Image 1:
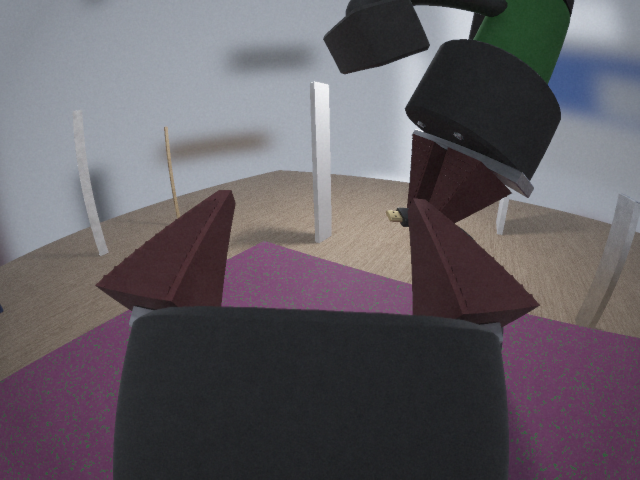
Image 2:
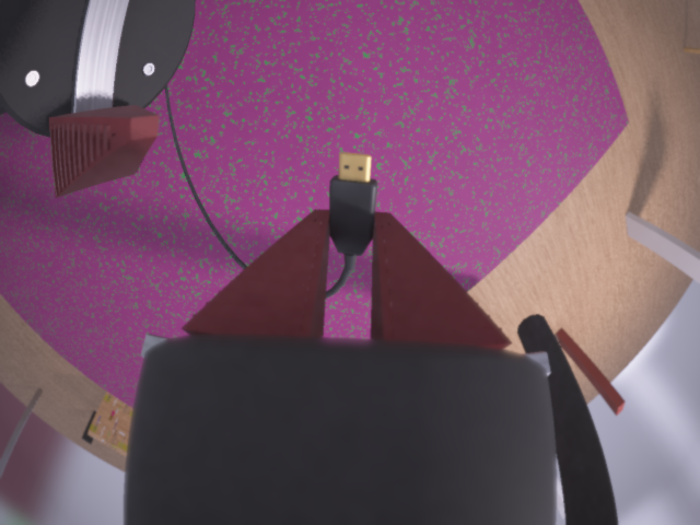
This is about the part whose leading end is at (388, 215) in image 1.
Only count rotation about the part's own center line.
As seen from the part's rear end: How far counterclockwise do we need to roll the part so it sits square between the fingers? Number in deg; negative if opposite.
-10.3
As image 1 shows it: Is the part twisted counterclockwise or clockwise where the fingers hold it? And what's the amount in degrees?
Clockwise, 10.3°
